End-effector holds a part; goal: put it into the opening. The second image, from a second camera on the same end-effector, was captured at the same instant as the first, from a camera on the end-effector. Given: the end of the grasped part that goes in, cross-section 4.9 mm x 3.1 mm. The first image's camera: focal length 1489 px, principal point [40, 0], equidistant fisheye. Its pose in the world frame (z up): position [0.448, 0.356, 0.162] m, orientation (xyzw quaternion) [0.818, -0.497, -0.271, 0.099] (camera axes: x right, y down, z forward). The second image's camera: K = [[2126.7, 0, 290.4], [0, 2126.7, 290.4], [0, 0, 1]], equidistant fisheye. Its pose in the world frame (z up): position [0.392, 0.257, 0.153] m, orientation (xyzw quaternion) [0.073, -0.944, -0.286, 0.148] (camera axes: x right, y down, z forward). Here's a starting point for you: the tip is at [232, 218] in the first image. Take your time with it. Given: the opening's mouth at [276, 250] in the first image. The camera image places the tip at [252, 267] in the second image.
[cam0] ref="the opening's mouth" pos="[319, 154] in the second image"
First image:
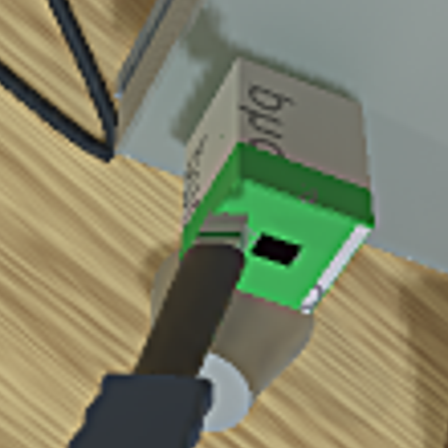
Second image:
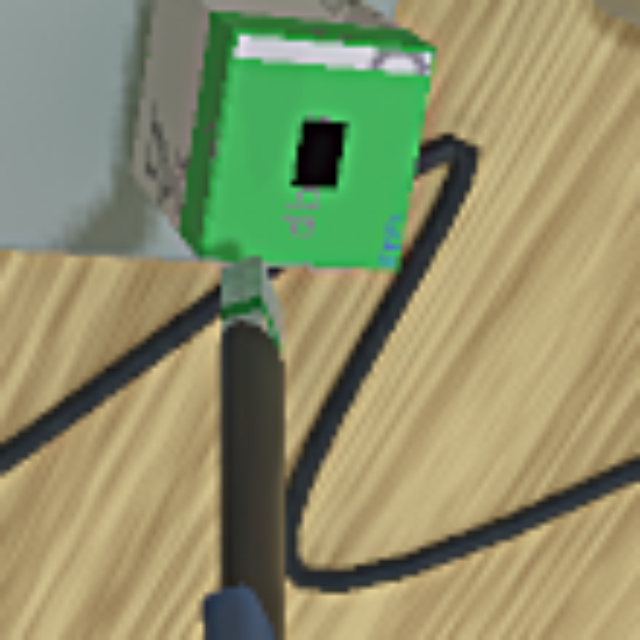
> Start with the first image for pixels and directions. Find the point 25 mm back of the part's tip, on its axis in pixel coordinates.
[193, 308]

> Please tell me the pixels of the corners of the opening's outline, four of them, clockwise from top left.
[262, 232], [303, 247], [289, 267], [248, 253]

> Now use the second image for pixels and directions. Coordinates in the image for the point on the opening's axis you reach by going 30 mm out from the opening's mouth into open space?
[454, 277]

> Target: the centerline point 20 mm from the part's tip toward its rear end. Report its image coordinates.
[251, 423]

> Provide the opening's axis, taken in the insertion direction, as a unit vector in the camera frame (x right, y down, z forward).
[-0.29, -0.33, 0.90]

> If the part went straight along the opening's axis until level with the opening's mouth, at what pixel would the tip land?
[240, 253]

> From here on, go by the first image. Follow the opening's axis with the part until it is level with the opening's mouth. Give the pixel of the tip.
[232, 198]

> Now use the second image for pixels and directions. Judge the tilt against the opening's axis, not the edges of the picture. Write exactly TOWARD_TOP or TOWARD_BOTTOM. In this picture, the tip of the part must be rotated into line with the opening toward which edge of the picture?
TOWARD_BOTTOM

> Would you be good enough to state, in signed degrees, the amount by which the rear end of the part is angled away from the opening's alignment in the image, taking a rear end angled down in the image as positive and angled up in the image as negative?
+14°

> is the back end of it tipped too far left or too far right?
left

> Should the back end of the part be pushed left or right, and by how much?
Right, 15°

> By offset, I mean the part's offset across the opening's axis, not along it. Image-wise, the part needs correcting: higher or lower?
Higher

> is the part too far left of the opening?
yes

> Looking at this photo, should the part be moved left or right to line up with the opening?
It should be moved right.

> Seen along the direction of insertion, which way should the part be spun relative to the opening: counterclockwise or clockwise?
It should be spun clockwise.

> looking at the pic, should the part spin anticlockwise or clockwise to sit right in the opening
clockwise
